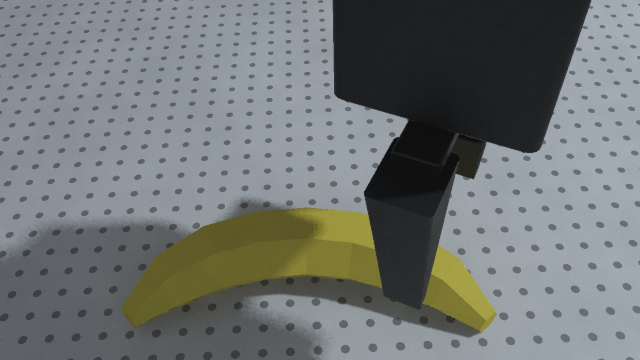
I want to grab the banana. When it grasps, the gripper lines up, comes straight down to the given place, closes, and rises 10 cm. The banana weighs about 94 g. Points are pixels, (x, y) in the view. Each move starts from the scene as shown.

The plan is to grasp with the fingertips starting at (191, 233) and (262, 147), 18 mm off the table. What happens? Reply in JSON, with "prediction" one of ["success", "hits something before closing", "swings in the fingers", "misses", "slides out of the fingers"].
{"prediction": "hits something before closing"}

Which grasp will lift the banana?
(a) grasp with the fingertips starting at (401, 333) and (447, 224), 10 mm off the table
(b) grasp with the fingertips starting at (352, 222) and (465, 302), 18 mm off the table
(a)

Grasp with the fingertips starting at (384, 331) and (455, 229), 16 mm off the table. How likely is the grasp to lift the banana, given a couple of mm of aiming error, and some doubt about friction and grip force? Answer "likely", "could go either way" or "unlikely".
could go either way
